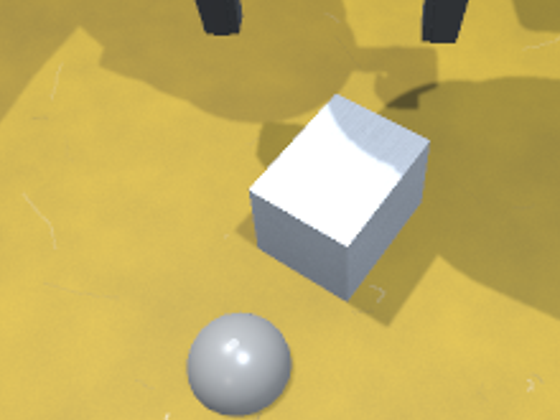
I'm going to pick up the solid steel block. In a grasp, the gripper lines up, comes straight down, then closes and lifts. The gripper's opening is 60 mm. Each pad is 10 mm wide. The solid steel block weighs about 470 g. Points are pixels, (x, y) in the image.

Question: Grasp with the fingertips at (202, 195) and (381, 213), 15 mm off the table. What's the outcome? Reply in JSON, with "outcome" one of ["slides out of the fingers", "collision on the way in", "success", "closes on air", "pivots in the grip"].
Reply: {"outcome": "collision on the way in"}
